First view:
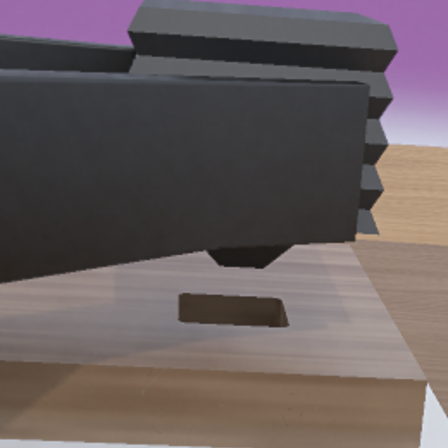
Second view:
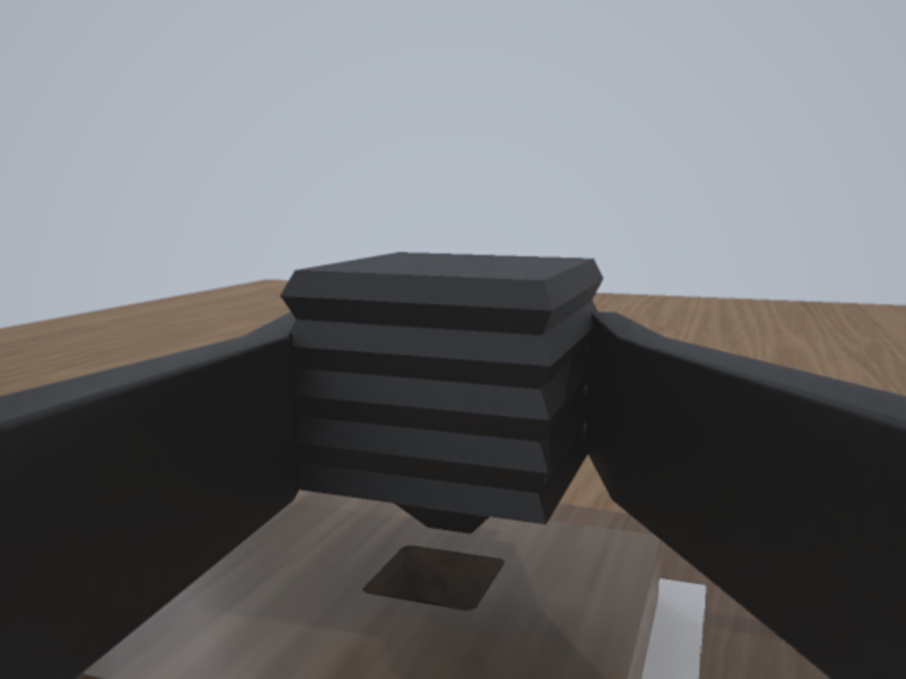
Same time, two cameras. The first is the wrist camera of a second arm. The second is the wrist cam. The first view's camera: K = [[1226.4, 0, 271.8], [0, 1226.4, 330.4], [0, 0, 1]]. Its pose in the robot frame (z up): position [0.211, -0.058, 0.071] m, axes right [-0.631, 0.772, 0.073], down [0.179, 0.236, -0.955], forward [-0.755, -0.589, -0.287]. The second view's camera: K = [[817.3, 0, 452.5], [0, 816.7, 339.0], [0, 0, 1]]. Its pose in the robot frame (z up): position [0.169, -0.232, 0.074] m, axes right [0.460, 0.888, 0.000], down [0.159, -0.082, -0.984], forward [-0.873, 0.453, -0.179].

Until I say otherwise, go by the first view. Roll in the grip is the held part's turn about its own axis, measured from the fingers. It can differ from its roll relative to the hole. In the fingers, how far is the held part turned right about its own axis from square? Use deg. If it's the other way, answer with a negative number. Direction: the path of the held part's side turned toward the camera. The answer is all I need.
-19

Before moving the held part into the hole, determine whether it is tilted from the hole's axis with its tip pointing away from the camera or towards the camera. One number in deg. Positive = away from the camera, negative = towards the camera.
0

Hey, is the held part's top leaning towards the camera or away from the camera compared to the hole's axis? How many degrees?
0°

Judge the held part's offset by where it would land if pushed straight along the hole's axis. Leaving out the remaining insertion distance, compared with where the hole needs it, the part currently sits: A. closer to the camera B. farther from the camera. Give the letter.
A

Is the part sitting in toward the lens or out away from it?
in
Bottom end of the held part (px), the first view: (240, 262)
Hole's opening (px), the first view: (232, 309)
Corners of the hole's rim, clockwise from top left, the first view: (178, 292), (281, 298), (290, 328), (177, 322)
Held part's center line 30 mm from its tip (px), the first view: (254, 69)
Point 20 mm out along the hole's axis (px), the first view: (240, 187)
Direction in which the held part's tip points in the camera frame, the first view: [-0.07, 0.95, 0.29]
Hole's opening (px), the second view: (436, 575)
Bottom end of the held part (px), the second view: (456, 521)
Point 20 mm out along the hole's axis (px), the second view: (435, 448)
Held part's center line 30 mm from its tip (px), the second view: (457, 323)
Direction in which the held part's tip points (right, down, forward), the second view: [-0.01, 0.98, 0.18]
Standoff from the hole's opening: 8.7 mm
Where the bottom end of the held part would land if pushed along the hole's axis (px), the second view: (456, 576)
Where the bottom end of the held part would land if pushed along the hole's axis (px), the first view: (237, 315)

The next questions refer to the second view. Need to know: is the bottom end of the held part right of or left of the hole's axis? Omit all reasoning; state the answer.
Right

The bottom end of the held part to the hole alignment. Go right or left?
Left
